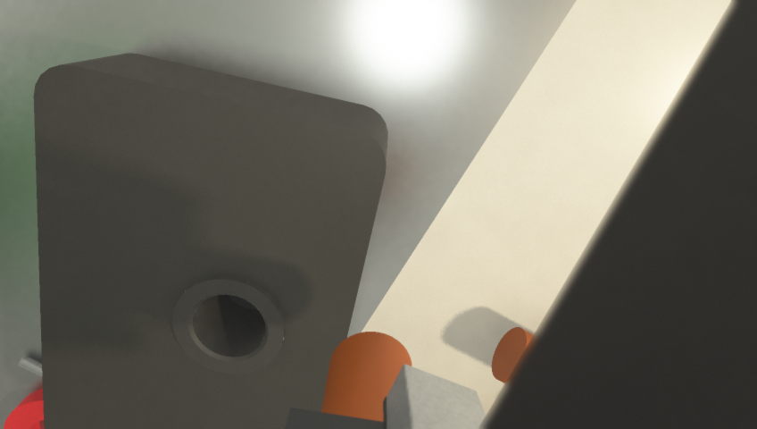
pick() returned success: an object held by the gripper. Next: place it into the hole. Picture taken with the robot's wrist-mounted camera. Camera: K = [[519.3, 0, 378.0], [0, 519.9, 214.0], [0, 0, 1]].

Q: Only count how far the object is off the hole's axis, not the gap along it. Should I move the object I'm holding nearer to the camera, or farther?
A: I should move it farther.
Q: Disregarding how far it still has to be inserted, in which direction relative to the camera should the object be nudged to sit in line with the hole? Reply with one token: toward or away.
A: away
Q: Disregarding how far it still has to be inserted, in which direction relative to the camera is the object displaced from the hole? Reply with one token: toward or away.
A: toward
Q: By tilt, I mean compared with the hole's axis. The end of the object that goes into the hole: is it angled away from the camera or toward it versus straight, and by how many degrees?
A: Away from the camera, 5°
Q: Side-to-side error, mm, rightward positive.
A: 37.1 mm
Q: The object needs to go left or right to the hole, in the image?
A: Left
